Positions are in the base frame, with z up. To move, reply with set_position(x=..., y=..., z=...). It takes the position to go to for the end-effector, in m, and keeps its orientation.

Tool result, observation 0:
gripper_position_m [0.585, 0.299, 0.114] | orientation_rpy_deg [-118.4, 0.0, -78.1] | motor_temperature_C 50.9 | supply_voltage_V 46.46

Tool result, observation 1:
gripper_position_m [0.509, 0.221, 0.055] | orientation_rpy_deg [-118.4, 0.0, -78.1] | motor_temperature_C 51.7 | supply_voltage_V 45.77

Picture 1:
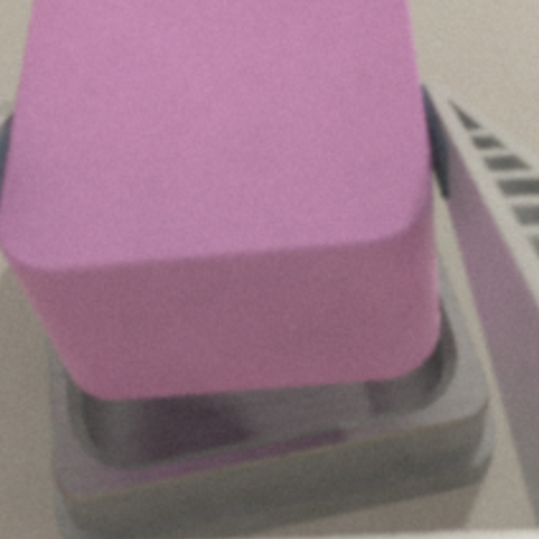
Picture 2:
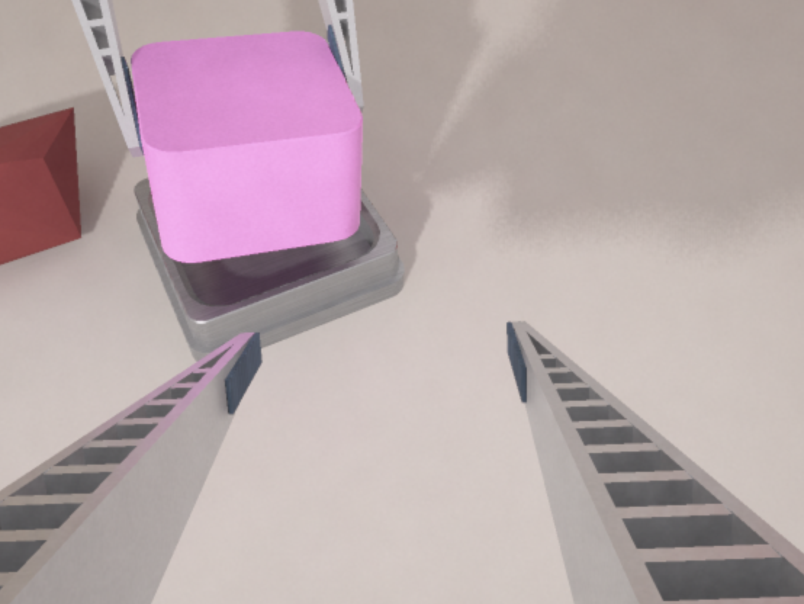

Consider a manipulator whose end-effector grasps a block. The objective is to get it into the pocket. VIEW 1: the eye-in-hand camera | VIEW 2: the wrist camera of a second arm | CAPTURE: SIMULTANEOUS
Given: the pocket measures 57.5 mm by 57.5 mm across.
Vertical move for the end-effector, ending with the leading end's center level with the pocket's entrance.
set_position(x=0.509, y=0.221, z=0.044)
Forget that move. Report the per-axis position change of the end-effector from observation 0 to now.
[-0.076, -0.078, -0.059]
